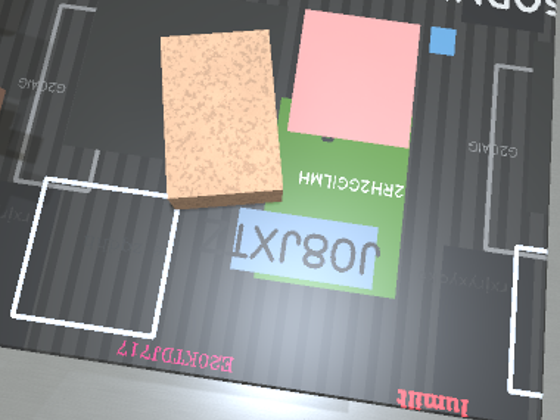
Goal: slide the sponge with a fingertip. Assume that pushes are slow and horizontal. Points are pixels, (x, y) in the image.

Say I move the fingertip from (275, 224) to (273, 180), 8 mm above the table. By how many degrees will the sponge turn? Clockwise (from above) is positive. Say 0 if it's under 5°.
-8
